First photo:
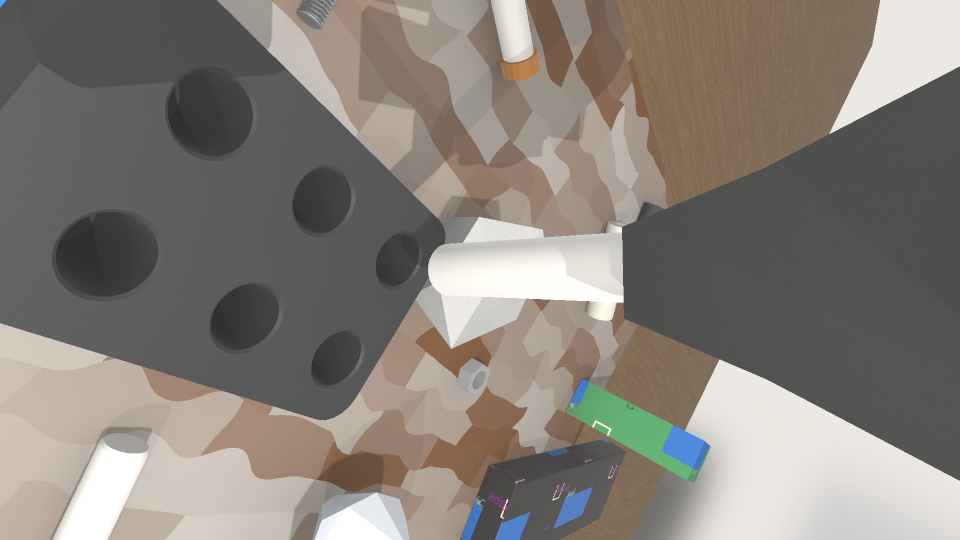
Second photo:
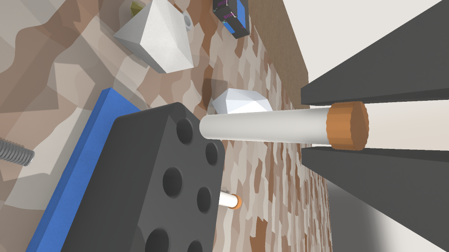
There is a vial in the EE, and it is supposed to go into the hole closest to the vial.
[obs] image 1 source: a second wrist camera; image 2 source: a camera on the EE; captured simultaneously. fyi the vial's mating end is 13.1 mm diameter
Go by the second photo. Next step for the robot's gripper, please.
Tilt the vial's tail end 6 degrees up in the image and 20 degrees farther from the camera, pivoting on its tip. Move the vial 3.2 mm farther from the camera. Then push it straight in.
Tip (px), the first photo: (446,269)
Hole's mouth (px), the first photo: (399,260)
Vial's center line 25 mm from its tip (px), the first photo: (517,268)
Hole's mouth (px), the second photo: (185,131)
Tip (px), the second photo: (207,126)
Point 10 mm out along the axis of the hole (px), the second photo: (199,128)
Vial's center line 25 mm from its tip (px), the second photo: (241,126)
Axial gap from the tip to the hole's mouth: 17.3 mm
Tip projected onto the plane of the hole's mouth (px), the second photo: (182,131)
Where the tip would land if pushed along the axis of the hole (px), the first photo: (401,249)
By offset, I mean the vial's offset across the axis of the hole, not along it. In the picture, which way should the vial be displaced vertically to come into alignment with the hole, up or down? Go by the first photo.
Down
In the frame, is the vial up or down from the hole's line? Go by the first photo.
It's up from the line in the frame.
